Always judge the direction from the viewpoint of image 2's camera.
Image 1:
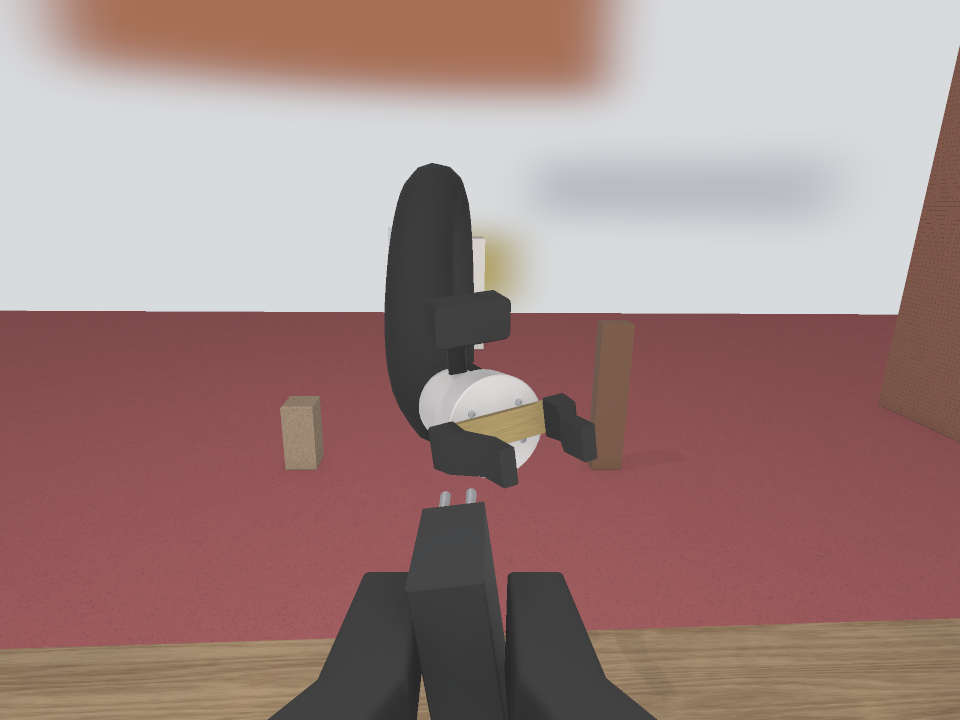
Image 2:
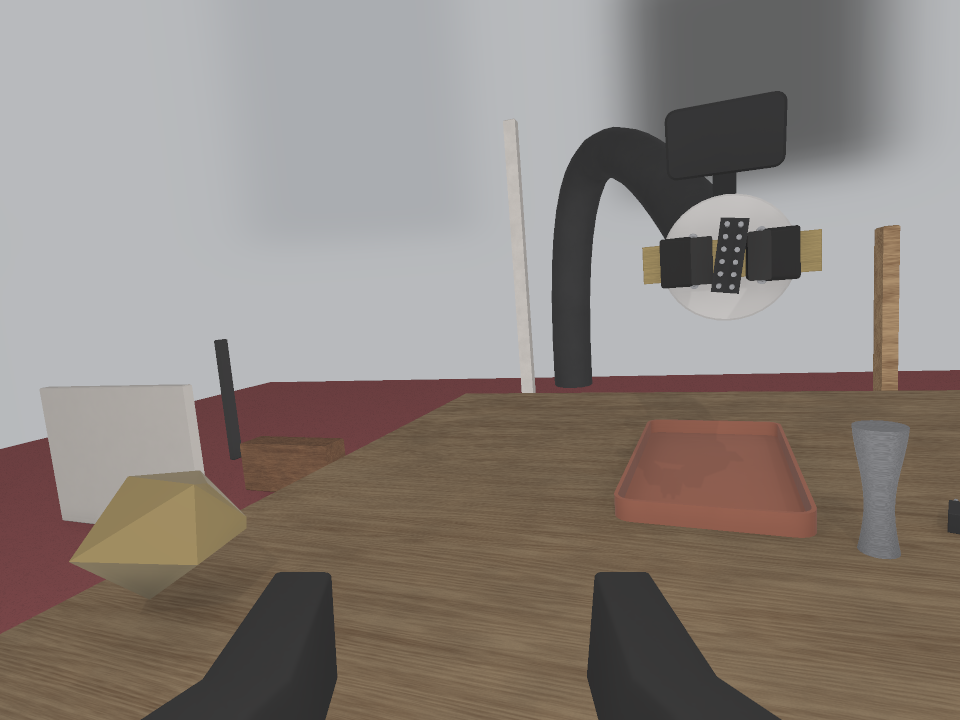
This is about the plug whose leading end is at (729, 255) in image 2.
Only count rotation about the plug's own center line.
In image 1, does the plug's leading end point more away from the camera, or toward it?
away

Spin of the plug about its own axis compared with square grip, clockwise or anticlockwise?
clockwise
